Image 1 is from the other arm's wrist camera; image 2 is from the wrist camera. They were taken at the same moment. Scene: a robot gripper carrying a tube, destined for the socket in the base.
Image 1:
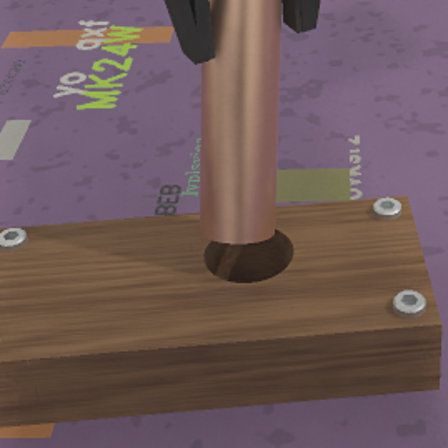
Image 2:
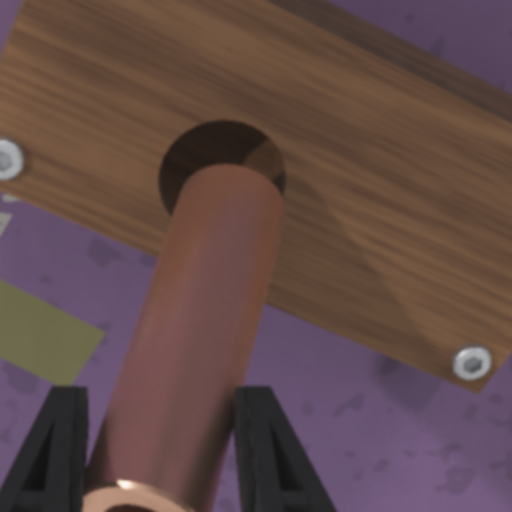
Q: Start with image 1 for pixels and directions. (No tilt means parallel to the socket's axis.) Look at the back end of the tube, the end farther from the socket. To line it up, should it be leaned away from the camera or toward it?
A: Toward it

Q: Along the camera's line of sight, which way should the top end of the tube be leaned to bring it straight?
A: Toward the camera

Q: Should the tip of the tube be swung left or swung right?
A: It should be swung right.

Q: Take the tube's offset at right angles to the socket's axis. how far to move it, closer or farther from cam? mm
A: closer, 1.2 mm

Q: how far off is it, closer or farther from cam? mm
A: farther, 1.2 mm

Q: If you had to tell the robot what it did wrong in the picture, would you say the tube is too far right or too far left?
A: I'd say it's too far left.
